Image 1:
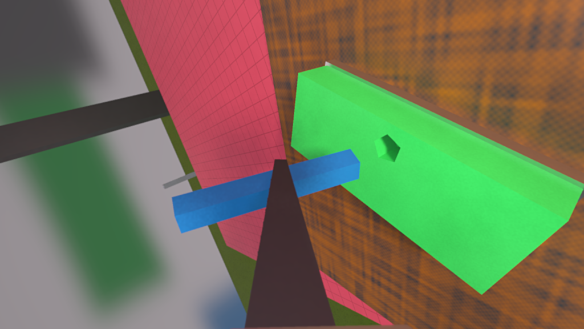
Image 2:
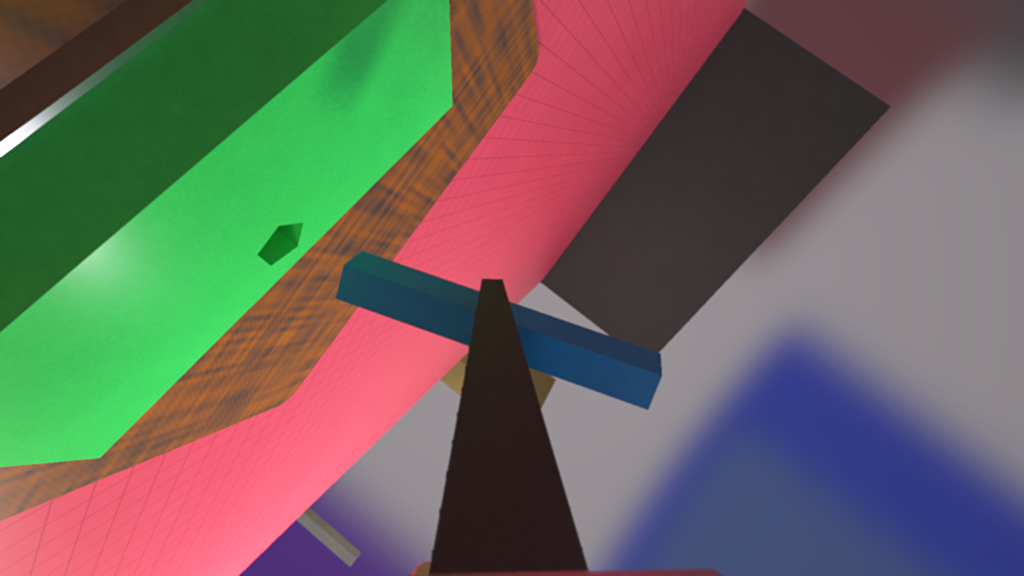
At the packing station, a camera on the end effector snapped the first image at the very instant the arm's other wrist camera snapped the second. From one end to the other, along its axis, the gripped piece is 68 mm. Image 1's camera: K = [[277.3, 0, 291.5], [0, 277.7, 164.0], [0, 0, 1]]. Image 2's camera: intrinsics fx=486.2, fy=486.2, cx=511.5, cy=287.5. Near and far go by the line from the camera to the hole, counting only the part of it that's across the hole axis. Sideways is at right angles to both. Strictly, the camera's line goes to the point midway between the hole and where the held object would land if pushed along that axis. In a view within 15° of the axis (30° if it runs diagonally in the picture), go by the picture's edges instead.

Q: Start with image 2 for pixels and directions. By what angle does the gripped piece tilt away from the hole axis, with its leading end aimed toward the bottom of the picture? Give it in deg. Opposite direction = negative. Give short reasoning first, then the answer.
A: Leading end at (351, 278)
50 mm back along its center line: (569, 354)
If it were straight, that would be at (532, 424)
The difference has a component of 76.2 px toward the top of the picture
At about 4.8 px/mm, that's 76.2 / 4.8 = 15.9 mm
Its rear end leans asin(15.9 / 50) = 19° that way, so its leading end points toward the bottom of the picture
Final answer: 19

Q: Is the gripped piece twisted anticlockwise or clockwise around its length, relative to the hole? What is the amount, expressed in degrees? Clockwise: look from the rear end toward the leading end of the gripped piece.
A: anticlockwise, 11°

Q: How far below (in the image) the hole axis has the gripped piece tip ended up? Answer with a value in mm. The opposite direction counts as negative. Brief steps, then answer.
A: Leading end at (351, 278), hole at (282, 243)
Gap along the axis ≈ 18.0 mm
Pushed straight in, it lands at (289, 228)
Its miss has a component of 16.4 px toward the top of the picture
Scale that way ≈ 4.61 px/mm
Offset = 16.4 / 4.61 = 3.6 mm
Final answer: -3.6

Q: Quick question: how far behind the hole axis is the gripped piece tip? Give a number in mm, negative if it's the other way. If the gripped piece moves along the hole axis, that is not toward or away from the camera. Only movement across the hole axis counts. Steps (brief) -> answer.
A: Image 2: leading end at (351, 278), hole at (282, 243)
Image 1: leading end at (352, 164), hole at (386, 148)
Let g be the gap along the axis, d the offset away from image 2's camera, and s the offset downward in image 2
s ≈ -3.6 mm
In image 2 it looks 14.9 mm out along the axis: 0.88 g + 0.47 d + 0.01 s = 14.9
In image 1 it looks 14.3 mm out along the axis: 0.64 g - 0.63 d - 0.44 s = 14.3
Solving: g = 18.0 mm, d = -1.9 mm
Final answer: -1.9

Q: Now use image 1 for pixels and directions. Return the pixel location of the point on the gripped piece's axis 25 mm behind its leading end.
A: (295, 180)

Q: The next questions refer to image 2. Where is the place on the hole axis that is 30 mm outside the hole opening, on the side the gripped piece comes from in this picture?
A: (384, 326)

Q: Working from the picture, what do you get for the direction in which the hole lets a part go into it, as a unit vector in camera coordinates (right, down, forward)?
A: [-0.79, -0.61, 0.09]

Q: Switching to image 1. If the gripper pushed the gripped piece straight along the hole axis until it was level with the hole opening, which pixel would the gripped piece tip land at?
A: (378, 148)

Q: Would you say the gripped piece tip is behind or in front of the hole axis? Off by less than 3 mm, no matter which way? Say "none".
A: behind

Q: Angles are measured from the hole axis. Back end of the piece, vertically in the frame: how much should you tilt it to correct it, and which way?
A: 13°, down
